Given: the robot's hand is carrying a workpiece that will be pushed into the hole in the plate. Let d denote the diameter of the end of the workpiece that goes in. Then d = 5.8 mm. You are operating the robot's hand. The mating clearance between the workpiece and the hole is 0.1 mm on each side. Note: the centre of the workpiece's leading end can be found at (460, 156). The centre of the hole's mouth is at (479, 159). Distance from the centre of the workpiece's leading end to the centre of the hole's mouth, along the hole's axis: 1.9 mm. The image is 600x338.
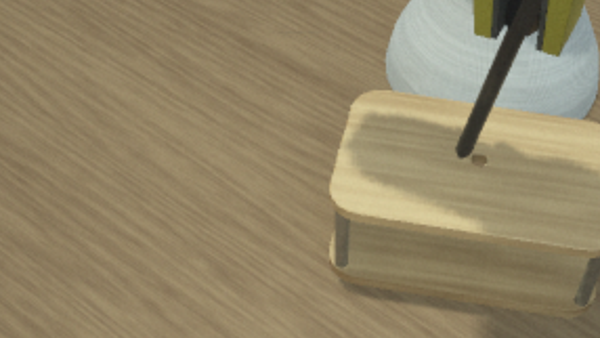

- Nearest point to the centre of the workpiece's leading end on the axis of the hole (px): (480, 155)
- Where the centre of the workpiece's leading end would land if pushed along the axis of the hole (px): (459, 160)
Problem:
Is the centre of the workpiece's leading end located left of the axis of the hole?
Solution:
Yes
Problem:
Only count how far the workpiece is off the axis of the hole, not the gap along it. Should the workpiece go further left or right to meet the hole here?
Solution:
right
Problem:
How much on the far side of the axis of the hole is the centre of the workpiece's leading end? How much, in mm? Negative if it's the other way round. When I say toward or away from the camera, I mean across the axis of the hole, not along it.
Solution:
-2
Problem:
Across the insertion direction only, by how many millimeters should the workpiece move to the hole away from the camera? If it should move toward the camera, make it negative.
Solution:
+2 mm
